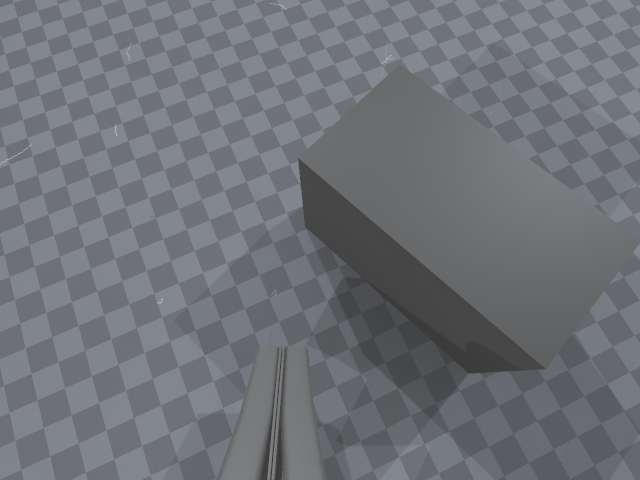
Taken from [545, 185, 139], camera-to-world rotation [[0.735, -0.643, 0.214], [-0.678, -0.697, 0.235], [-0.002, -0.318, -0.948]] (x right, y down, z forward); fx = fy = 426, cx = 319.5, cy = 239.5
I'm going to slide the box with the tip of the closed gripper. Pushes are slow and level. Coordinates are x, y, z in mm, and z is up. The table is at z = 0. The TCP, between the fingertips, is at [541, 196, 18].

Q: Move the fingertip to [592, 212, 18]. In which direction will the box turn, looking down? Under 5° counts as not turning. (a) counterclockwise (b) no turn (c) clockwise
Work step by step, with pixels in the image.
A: The push goes from [283, 365] to [373, 205].
In the image, it goes mostly up.
The center of mass is at [437, 232]. Projected to the push's height, it's at [432, 238].
The push's line passes left of the center of mass.
Pushing up, left of the center of mass, turns it clockwise.
Answer: c
